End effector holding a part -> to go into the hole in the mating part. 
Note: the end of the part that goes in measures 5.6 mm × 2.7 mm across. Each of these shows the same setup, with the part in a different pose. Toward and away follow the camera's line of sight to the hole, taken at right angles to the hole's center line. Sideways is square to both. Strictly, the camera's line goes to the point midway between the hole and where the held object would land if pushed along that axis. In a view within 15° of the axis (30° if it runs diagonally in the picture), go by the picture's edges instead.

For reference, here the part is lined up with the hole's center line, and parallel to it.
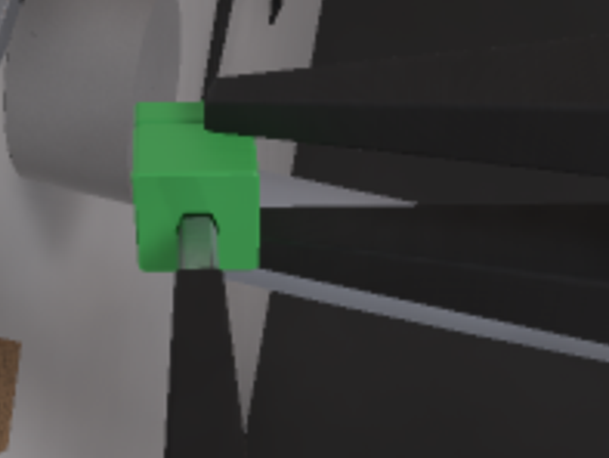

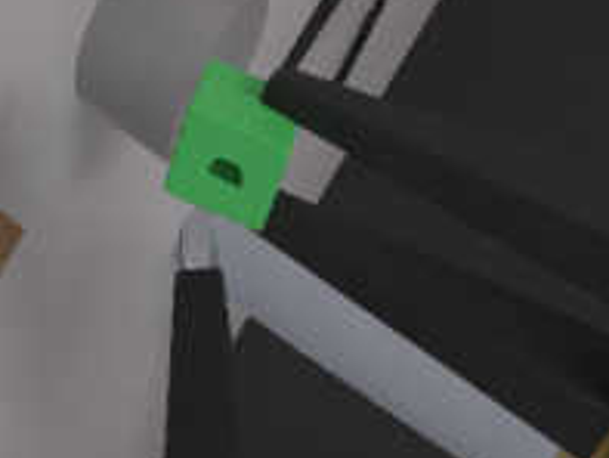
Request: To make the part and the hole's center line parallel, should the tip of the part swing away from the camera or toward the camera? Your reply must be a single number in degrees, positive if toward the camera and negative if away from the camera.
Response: 0
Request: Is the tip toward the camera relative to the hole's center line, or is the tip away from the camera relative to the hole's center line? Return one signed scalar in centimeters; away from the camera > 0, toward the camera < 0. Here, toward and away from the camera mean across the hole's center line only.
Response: -0.5
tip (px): (197,226)
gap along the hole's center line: 3.1 cm

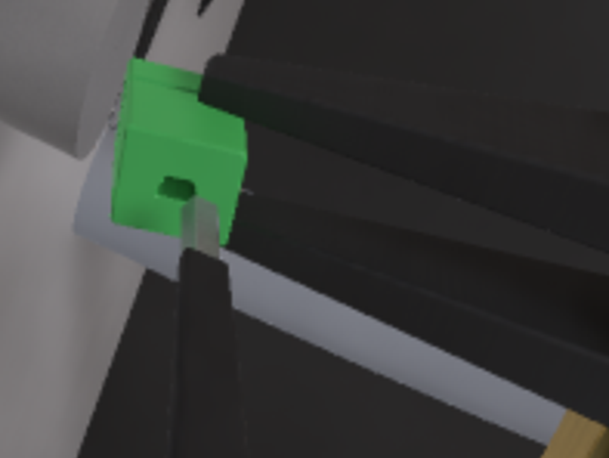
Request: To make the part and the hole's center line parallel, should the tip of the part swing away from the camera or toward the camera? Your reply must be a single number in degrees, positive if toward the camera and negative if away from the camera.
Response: -2
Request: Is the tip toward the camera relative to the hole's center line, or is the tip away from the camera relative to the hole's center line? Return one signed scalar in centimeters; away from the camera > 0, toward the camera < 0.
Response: -0.1
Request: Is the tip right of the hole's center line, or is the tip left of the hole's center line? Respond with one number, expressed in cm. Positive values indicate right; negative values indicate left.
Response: 0.3
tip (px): (202,207)
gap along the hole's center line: 0.7 cm

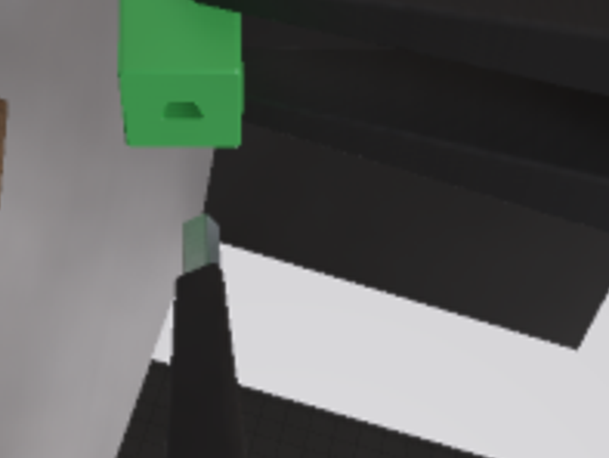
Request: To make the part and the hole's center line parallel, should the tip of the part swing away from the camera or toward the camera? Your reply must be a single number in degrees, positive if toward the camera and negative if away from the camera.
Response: 23
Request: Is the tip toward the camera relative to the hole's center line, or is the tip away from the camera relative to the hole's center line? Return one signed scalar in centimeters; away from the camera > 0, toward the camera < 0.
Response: 0.0
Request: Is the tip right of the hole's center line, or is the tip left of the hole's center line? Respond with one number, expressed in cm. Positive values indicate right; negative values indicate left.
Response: 0.2
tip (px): (197,226)
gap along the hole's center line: 2.0 cm
